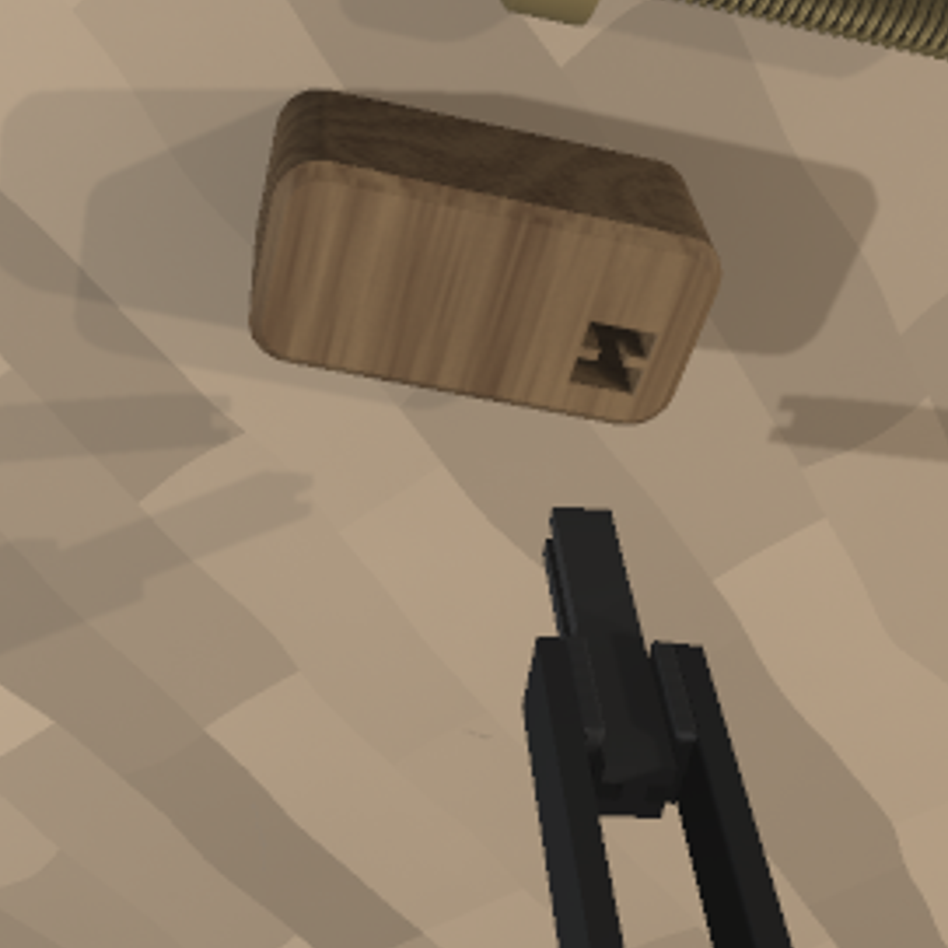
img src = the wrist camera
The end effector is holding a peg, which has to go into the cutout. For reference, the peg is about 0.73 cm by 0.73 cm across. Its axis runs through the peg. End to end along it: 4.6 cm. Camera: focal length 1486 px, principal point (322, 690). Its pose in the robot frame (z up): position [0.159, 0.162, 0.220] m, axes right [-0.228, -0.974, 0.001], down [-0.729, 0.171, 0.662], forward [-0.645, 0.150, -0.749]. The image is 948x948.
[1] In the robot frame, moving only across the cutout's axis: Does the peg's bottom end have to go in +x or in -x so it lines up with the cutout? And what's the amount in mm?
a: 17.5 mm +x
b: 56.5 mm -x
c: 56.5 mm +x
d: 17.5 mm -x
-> a
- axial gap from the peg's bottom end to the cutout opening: 9.9 mm
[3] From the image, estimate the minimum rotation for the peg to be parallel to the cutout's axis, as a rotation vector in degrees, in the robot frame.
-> [0, 0, 0]
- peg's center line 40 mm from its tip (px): (624, 752)
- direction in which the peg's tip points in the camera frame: [0.00, -0.66, 0.75]
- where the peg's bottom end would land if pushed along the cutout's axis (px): (566, 488)
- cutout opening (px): (612, 359)
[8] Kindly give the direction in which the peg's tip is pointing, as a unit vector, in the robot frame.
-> [0.00, 0.00, -1.00]
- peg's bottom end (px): (576, 532)
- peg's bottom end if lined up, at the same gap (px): (624, 401)
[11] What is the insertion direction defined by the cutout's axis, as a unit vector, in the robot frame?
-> [0.00, 0.00, -1.00]
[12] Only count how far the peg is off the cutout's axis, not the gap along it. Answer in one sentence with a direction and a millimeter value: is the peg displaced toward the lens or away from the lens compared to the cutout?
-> It is displaced 16.6 mm away from the lens.
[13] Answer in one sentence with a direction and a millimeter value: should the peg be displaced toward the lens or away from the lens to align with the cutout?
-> It should be displaced 16.6 mm toward the lens.
